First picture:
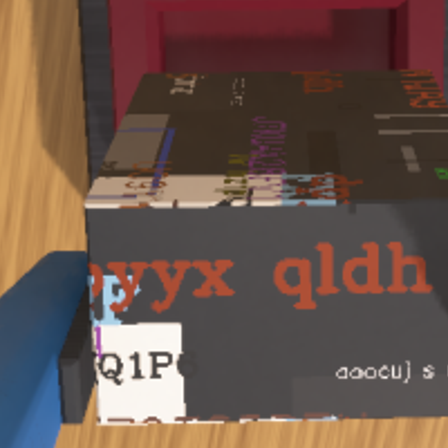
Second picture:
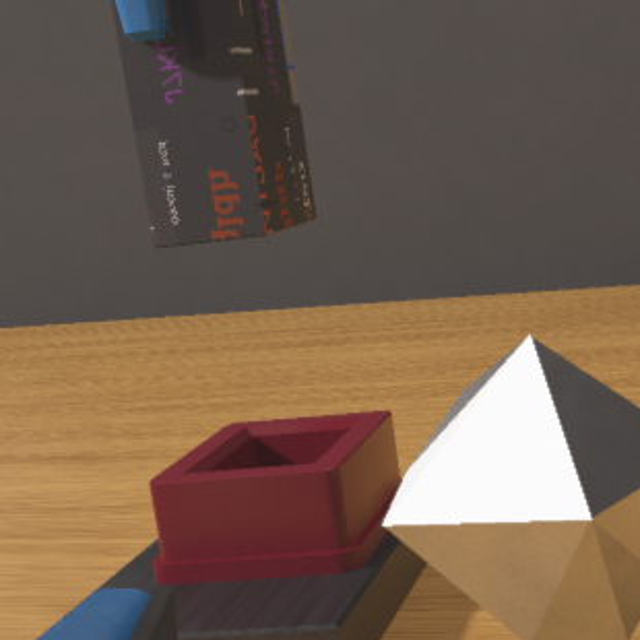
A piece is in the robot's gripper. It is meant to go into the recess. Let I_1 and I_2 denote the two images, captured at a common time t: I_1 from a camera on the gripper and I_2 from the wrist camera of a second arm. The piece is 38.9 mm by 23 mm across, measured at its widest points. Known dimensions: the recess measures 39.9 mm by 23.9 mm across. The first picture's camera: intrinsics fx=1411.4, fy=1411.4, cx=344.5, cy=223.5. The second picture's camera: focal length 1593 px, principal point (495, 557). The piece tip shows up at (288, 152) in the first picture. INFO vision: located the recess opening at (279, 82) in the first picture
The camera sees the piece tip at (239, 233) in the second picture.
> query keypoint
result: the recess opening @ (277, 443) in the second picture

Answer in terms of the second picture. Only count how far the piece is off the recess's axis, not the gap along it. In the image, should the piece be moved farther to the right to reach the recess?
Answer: Yes
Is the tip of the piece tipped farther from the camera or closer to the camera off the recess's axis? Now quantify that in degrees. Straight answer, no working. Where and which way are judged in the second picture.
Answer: 1° closer
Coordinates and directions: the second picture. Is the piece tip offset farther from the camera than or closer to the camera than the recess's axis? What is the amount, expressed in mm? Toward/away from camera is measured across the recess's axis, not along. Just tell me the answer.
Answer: 0.4 mm closer
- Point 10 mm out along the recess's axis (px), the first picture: (279, 94)
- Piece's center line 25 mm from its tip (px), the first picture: (289, 205)
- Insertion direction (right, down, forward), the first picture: [-0.06, -0.29, 0.95]
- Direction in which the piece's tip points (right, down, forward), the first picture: [-0.04, -0.31, 0.95]
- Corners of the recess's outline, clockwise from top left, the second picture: (194, 470), (251, 427), (352, 419), (307, 461)
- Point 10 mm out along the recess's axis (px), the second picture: (270, 398)
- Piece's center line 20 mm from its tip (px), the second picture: (223, 134)
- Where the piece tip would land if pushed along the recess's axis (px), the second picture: (272, 444)
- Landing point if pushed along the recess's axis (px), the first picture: (283, 87)
